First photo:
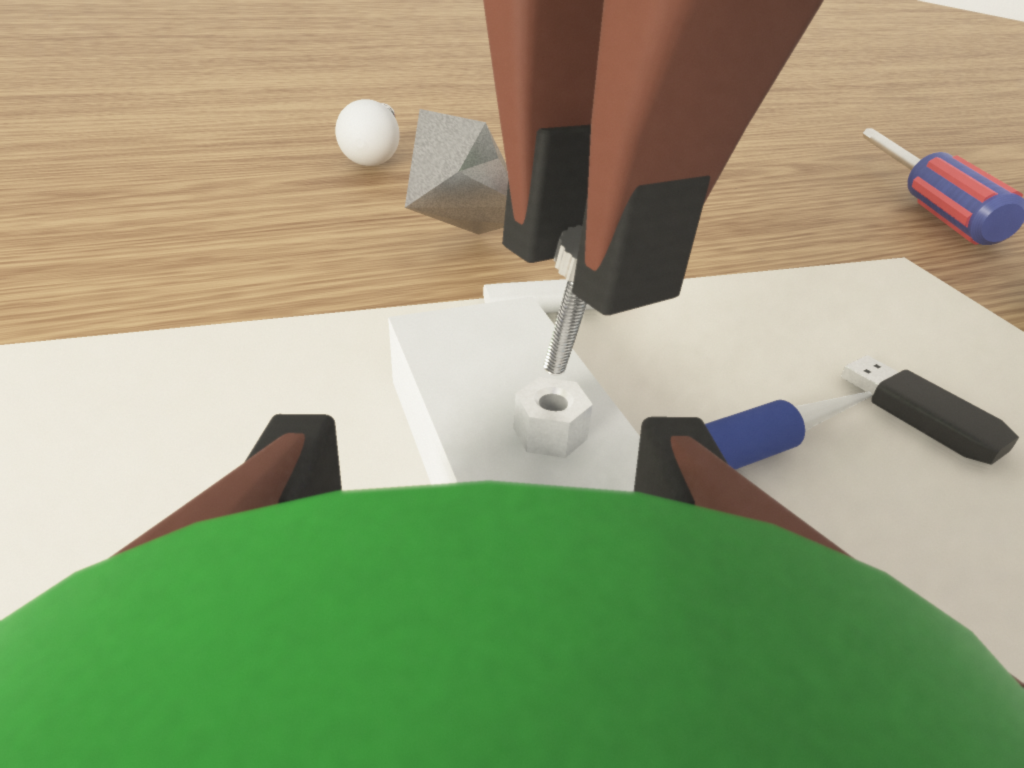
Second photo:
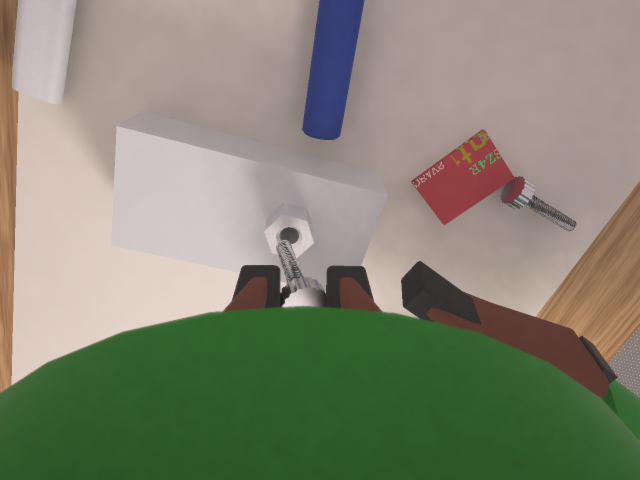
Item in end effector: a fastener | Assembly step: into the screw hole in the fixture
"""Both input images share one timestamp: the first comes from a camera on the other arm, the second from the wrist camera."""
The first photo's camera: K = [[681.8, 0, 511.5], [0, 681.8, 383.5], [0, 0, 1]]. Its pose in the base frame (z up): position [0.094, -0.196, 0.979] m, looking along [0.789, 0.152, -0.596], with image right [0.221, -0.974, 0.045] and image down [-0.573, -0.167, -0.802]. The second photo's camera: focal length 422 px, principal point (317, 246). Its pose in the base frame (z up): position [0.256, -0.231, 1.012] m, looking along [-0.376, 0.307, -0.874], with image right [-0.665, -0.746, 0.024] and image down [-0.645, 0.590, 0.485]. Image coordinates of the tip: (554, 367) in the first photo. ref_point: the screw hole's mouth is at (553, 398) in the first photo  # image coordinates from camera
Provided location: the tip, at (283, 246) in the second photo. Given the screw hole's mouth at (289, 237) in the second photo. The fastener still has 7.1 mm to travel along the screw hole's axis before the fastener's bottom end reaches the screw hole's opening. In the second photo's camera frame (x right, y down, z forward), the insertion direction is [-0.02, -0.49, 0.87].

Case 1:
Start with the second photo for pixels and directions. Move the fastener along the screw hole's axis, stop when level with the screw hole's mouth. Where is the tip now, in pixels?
(284, 235)

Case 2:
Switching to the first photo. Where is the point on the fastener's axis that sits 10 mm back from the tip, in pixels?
(564, 334)

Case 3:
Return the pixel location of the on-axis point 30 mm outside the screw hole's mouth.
(566, 275)

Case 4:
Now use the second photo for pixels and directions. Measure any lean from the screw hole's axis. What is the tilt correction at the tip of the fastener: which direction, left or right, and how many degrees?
Right, 13°

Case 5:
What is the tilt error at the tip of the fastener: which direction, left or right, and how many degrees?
Left, 13°

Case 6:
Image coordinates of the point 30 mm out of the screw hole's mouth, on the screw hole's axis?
(285, 289)

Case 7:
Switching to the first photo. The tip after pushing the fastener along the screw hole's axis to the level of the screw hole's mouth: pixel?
(551, 394)

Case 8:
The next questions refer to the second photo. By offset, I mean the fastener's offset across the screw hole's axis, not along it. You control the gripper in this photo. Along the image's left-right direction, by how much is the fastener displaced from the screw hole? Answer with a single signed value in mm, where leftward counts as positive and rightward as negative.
+1.6 mm

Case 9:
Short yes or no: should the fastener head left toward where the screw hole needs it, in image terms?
No

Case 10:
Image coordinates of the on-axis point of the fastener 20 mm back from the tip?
(296, 280)
